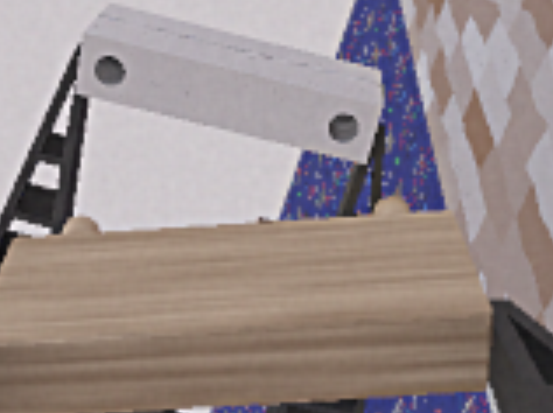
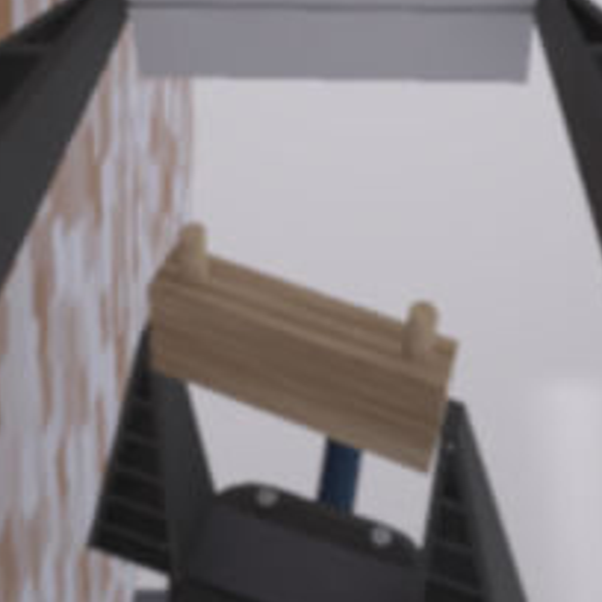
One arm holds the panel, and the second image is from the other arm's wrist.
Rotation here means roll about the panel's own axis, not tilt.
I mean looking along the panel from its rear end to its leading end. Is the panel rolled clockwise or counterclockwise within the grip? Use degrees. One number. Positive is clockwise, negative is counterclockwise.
-2
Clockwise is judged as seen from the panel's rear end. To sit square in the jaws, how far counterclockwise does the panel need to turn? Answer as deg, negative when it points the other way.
-2
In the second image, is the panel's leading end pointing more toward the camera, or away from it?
toward
